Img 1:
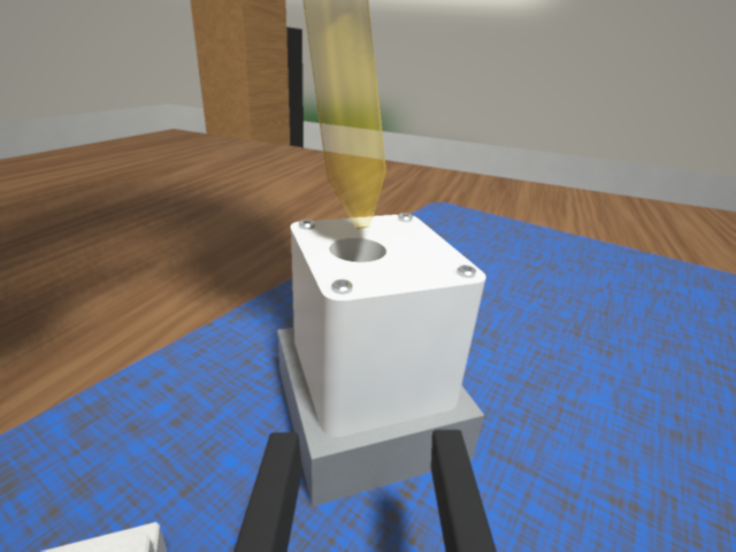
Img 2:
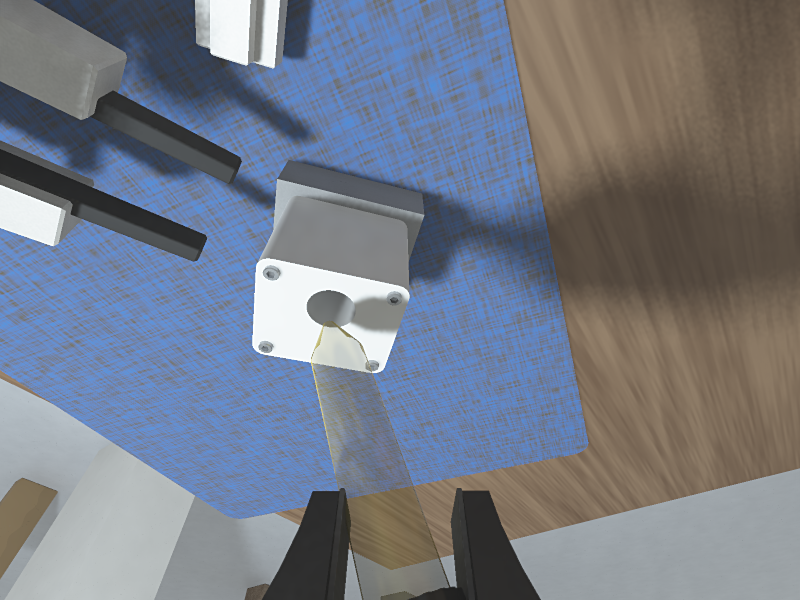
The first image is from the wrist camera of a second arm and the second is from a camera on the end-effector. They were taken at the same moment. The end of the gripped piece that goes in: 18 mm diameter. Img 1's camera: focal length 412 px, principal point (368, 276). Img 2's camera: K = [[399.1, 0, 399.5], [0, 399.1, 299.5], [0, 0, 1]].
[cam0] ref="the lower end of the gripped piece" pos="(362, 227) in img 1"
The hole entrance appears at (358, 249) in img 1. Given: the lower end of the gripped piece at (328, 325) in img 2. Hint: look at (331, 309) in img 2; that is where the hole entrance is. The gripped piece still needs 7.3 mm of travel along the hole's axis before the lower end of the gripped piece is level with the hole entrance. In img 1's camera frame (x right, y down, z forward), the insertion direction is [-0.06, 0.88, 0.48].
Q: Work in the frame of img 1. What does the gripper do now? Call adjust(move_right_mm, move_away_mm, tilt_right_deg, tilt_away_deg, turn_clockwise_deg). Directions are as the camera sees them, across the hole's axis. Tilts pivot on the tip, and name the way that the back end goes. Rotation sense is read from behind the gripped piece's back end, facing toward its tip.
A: adjust(-1.2, -0.8, 10, -15, 0)
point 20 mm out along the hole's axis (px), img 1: (361, 188)
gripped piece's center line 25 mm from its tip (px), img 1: (352, 144)
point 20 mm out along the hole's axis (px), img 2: (323, 347)
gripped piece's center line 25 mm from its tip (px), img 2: (343, 376)
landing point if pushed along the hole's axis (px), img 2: (331, 312)
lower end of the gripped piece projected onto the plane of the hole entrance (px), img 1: (361, 248)
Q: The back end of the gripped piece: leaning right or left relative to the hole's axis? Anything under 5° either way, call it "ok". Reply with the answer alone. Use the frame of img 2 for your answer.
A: right
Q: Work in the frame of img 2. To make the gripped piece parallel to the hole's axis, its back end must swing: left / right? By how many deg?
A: left, 18°
